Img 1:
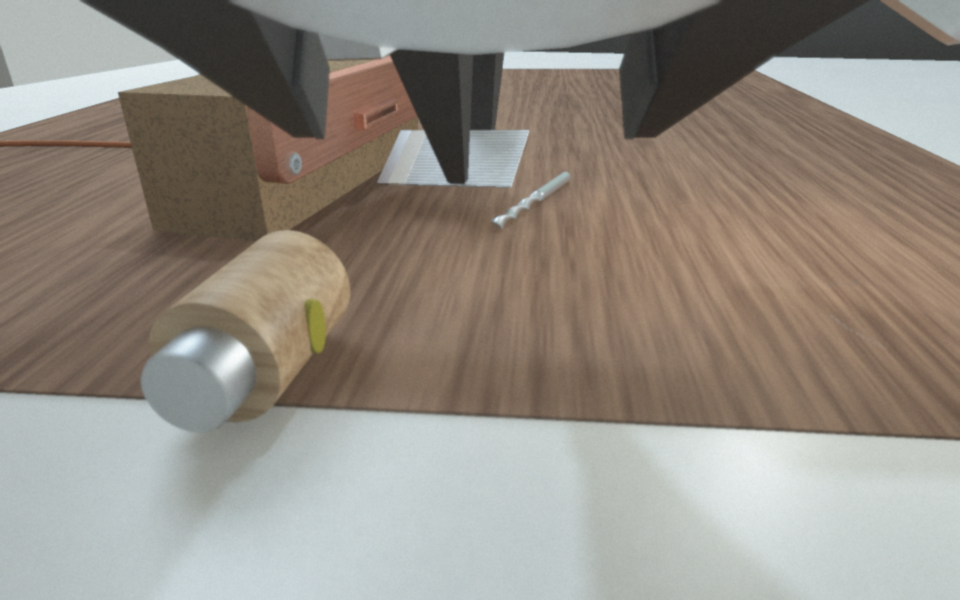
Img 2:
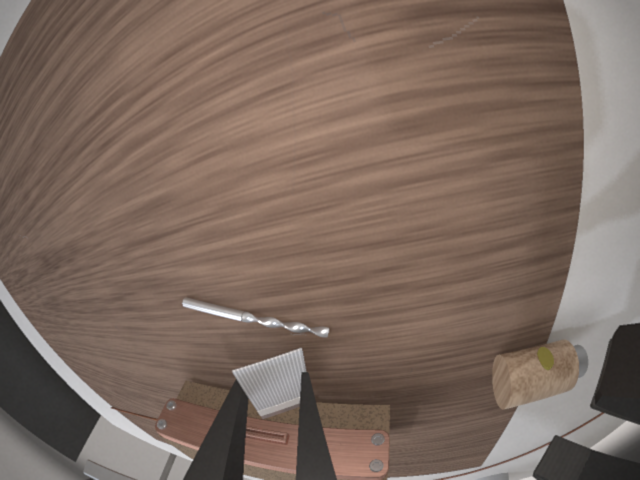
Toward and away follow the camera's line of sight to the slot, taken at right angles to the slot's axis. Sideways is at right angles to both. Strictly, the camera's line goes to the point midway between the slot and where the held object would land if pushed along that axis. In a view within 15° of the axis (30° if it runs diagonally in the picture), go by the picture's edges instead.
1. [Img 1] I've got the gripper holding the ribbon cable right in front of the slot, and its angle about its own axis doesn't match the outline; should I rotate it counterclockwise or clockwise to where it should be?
Rotate it 31° clockwise.

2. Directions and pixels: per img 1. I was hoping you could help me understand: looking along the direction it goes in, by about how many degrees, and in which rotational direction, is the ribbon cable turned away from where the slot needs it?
31° counterclockwise

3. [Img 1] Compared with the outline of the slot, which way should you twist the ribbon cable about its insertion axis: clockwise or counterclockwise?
Twist it clockwise.

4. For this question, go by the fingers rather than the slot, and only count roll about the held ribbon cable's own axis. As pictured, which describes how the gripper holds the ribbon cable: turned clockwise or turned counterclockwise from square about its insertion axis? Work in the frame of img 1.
It's held turned counterclockwise from square.

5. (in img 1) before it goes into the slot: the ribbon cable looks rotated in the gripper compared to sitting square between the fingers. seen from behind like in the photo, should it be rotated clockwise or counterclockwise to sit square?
clockwise

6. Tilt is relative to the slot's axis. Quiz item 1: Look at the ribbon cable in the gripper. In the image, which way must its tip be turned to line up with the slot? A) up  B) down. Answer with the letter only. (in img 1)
A

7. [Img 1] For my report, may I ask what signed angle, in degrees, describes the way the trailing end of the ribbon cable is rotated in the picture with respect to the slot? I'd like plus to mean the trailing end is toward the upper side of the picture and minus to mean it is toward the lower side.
+3°

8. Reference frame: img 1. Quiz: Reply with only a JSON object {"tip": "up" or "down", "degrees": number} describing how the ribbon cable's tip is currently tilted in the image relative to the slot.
{"tip": "down", "degrees": 3}

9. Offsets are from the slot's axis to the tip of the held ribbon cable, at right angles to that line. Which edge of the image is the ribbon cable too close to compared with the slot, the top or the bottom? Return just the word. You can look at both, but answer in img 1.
bottom

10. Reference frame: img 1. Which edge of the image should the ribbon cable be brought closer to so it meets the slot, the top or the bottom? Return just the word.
top

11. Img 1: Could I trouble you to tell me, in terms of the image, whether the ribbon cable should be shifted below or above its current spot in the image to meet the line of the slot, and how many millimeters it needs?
Above, 14.0 mm

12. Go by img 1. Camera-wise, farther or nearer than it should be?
Nearer

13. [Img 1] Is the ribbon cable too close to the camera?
Yes.

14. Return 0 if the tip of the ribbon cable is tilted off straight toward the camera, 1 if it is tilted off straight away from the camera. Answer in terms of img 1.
1

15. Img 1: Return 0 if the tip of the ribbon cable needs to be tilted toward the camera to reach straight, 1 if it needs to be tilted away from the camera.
0

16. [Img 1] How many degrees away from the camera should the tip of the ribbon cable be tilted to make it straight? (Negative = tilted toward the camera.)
-5°
